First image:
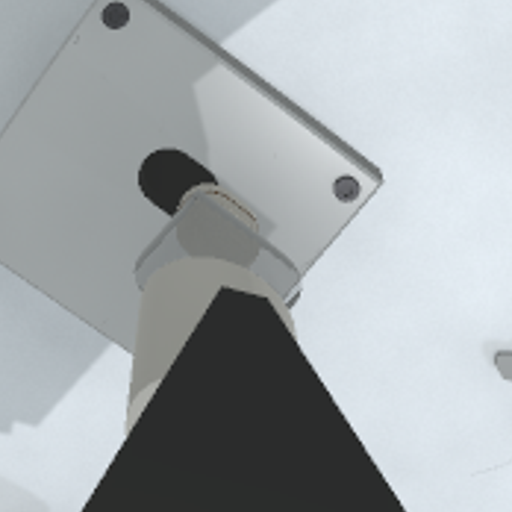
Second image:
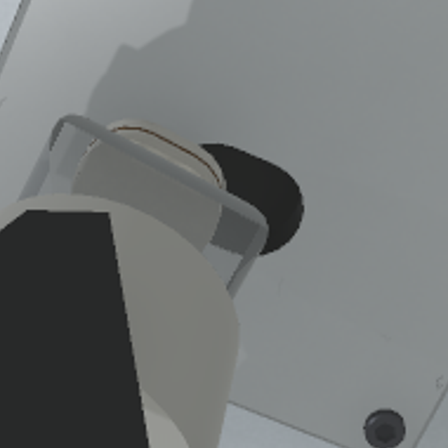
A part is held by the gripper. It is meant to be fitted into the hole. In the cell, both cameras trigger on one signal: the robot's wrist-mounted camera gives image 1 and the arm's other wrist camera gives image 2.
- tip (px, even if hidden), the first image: x=218, y=218
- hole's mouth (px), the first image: x=179, y=185
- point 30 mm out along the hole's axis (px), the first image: x=161, y=233
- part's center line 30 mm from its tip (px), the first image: x=218, y=283
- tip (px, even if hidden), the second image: x=155, y=177
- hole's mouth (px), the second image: x=233, y=200
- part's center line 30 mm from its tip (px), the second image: x=122, y=258
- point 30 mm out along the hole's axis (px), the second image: x=234, y=300
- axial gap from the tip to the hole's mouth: 3 mm
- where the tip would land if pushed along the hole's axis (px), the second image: x=156, y=169
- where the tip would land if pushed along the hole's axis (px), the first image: x=219, y=214

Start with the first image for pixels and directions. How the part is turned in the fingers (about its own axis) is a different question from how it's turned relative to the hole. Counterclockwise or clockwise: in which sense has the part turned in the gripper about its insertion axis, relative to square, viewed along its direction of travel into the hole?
Clockwise

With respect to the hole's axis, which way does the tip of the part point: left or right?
left

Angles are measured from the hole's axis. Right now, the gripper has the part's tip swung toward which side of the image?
Left

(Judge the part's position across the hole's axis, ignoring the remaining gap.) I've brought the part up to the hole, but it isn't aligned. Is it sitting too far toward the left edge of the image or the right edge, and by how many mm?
The right edge, 10 mm

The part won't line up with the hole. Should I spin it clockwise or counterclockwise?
Spin it 3.2° counterclockwise.

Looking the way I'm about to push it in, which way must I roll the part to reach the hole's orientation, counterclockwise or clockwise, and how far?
Counterclockwise, 3.2°.

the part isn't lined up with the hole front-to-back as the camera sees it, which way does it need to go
forward, toward the camera

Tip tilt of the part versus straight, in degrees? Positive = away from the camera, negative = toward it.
-3.6°

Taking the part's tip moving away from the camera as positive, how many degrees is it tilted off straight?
-3.6°
